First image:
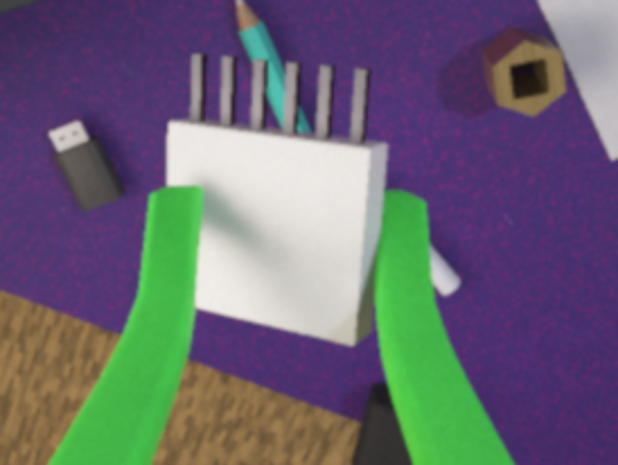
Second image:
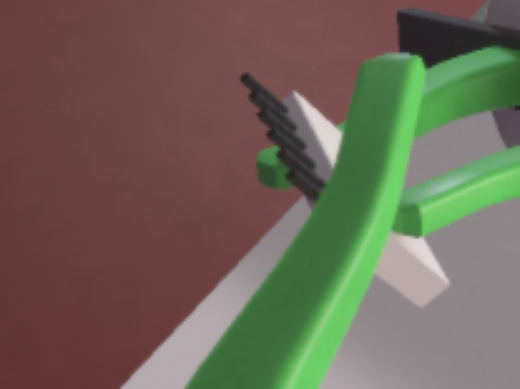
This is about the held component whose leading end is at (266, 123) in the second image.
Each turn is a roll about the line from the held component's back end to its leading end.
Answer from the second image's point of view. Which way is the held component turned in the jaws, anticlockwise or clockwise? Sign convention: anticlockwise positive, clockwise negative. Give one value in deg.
-29
